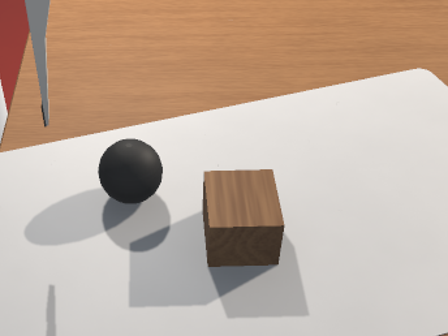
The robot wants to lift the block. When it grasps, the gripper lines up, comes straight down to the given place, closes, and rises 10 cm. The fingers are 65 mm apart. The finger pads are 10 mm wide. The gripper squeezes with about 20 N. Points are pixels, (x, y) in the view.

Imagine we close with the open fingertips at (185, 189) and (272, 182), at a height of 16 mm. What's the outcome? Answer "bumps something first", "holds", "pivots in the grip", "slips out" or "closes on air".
closes on air
